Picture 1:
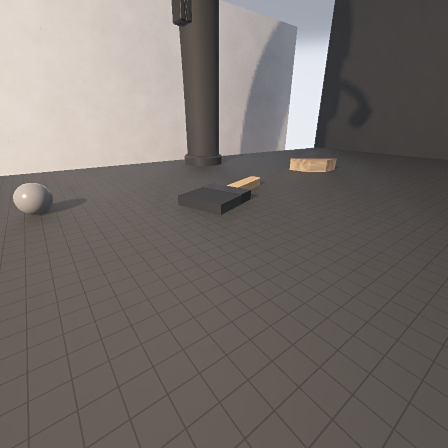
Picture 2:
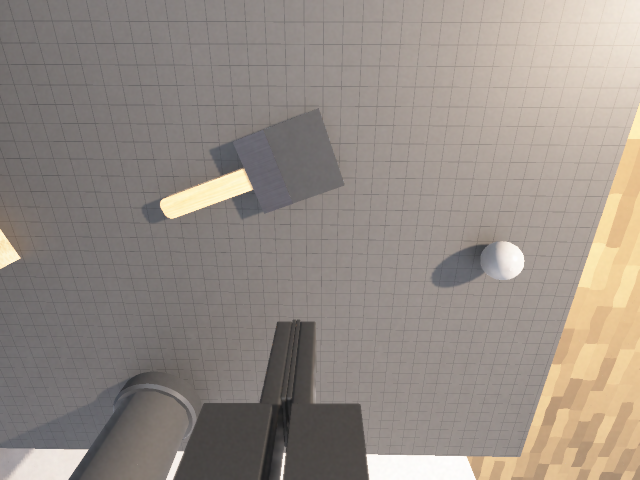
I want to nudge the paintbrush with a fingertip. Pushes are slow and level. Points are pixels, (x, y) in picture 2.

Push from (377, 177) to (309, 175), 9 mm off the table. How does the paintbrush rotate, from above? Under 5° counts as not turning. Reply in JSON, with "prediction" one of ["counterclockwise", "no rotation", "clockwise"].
{"prediction": "no rotation"}
